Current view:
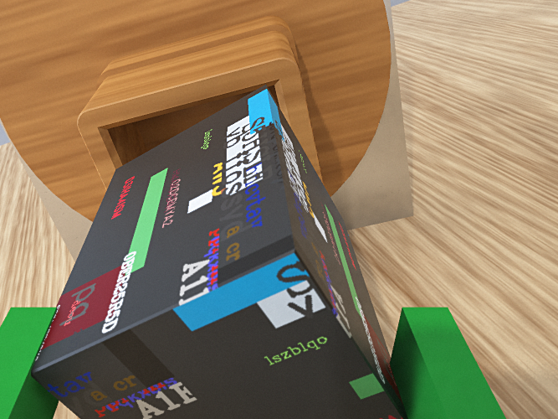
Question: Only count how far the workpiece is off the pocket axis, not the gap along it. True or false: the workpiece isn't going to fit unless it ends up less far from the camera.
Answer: False
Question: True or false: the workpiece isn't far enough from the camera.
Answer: True
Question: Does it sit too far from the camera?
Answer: No.
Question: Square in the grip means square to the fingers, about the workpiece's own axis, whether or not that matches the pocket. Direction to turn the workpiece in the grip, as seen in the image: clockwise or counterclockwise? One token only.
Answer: clockwise
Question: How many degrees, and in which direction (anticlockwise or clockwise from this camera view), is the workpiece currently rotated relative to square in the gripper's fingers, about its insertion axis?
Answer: 31°, anticlockwise
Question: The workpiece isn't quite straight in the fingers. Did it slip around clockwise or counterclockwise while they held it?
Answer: It slipped around counterclockwise, 31 degrees.
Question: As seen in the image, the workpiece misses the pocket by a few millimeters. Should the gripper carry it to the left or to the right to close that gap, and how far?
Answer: To the left, 6.1 mm
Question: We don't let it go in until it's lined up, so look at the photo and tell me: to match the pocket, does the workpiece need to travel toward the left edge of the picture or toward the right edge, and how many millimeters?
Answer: Toward the left edge, 6.1 mm
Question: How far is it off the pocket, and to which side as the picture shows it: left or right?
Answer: 6.1 mm to the right
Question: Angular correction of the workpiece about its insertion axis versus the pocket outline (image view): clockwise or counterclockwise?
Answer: clockwise
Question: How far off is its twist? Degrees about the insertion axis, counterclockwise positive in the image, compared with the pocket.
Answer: +15
